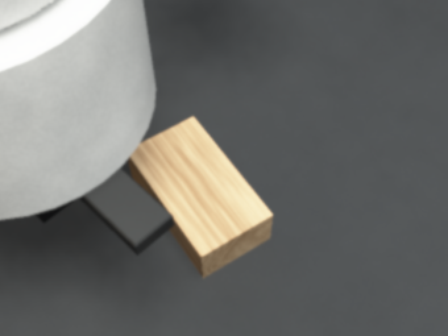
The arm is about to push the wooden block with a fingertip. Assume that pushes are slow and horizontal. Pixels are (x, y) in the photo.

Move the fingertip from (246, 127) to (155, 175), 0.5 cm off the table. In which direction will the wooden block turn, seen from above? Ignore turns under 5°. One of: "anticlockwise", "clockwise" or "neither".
anticlockwise
